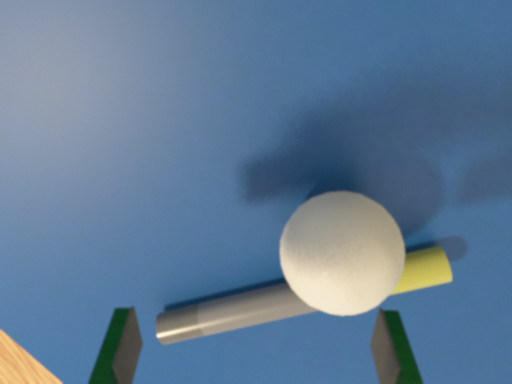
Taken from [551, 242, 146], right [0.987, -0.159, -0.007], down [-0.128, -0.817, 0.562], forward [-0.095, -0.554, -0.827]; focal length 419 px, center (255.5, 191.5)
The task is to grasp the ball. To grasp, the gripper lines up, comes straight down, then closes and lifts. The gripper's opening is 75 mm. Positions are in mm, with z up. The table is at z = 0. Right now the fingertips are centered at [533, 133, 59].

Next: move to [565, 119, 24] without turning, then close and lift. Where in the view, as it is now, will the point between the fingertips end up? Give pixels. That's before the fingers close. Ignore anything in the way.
[339, 267]

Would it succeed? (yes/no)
yes

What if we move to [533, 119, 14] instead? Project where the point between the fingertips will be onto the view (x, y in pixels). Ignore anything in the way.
[262, 260]

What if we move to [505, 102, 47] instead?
[196, 357]

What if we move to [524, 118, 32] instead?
[240, 295]

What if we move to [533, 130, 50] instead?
[257, 309]
